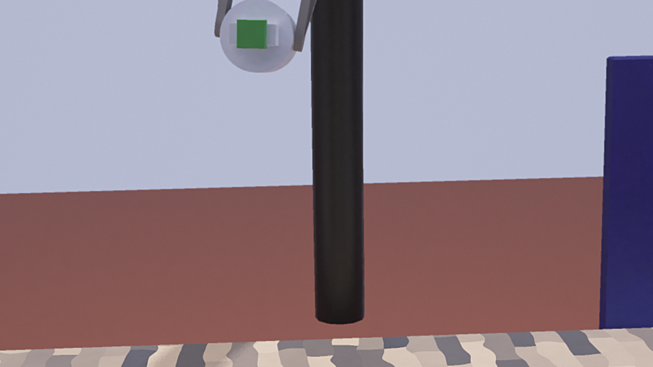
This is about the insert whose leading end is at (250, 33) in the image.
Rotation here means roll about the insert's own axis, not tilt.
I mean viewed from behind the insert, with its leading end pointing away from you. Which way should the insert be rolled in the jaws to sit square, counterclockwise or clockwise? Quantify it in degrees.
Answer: 9° counterclockwise
